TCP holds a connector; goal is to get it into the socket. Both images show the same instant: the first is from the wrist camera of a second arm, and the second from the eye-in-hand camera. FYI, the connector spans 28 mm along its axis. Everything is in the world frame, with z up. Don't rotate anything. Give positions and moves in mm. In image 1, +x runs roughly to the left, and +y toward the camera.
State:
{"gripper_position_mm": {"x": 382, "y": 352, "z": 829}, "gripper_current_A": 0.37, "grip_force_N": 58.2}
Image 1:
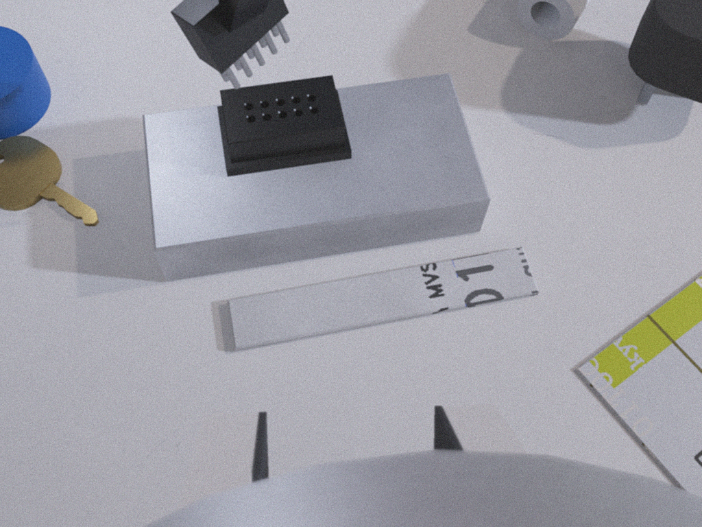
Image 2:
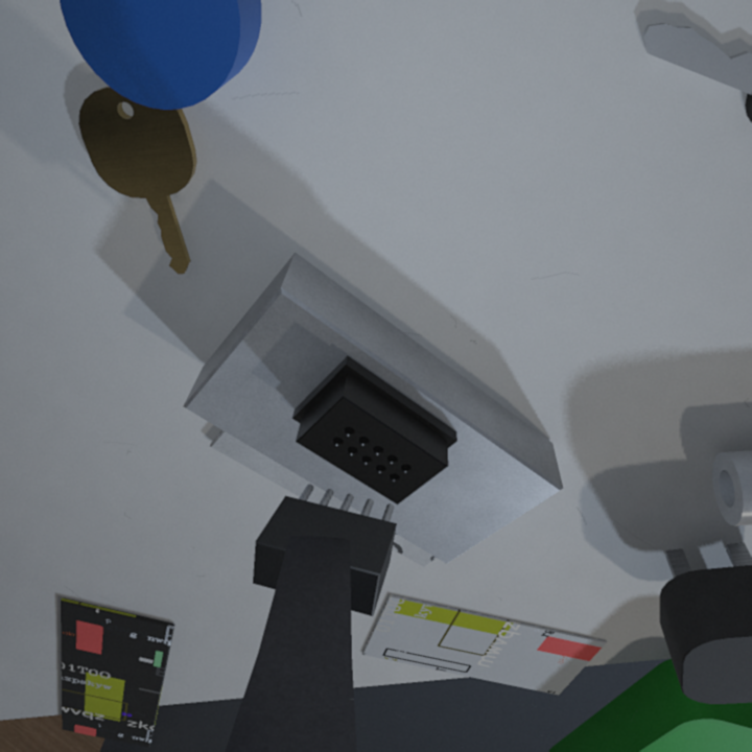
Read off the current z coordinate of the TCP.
829
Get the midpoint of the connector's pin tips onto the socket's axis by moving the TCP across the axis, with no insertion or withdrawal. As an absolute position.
{"x": 376, "y": 352, "z": 829}
